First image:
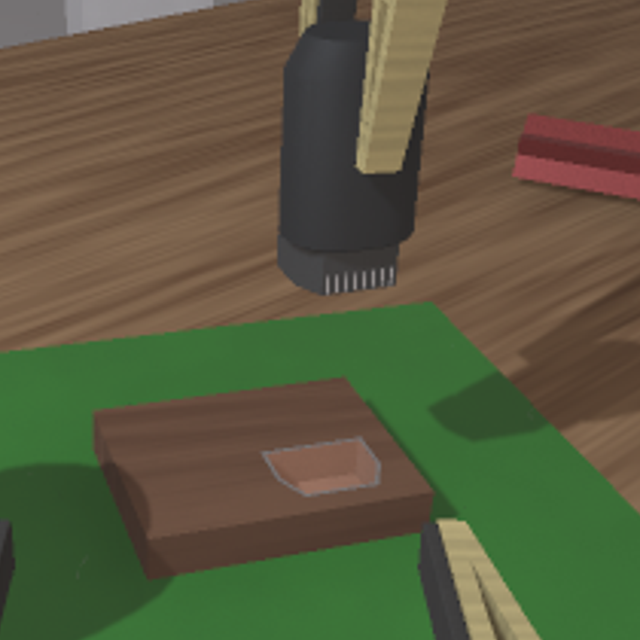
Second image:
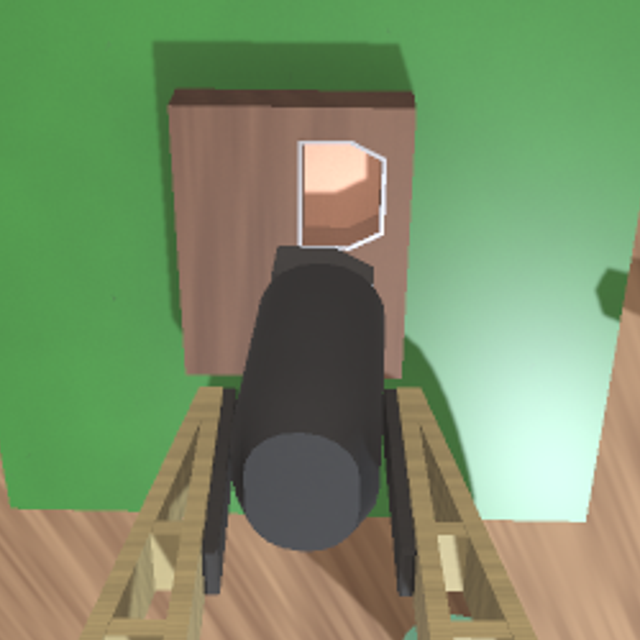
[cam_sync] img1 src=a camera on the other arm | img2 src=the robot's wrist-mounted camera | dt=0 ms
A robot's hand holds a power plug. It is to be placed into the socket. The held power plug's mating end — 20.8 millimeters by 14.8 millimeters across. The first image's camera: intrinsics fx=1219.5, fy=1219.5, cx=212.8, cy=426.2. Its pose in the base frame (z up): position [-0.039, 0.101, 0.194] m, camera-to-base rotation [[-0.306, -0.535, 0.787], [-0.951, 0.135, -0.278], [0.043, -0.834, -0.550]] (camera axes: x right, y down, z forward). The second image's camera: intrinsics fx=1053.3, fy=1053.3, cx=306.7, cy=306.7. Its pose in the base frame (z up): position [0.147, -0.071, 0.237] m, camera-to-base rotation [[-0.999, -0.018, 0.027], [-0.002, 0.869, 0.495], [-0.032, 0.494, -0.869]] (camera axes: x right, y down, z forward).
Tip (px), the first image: [342, 275]
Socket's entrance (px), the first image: [326, 467]
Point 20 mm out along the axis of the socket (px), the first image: [336, 383]
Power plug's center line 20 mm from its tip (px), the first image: [349, 172]
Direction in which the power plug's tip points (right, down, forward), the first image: [-0.01, 0.85, 0.52]
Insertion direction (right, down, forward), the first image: [-0.04, 0.83, 0.55]
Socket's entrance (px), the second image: [341, 196]
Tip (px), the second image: [325, 305]
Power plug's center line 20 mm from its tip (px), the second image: [316, 377]
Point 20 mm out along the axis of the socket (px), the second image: [341, 242]
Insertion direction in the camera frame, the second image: [0.03, -0.49, 0.87]
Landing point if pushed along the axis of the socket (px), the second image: [329, 196]
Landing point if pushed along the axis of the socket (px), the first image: [322, 460]
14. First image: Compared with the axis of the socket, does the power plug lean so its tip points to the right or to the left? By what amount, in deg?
2° right
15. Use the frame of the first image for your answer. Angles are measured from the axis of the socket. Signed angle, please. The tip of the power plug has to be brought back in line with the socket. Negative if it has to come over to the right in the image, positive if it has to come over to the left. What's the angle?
2°
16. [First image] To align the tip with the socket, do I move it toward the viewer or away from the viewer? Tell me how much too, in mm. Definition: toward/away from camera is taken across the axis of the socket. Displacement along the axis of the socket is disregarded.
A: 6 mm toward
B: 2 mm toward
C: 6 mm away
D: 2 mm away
B
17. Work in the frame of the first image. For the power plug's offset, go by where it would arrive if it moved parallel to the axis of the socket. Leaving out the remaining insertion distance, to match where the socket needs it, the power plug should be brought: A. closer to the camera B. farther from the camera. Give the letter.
A
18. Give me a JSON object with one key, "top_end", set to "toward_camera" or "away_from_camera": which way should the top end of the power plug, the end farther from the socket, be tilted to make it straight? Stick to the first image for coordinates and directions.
{"top_end": "toward_camera"}
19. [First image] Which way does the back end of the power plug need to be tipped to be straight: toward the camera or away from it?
The back end needs to be tipped toward the camera.
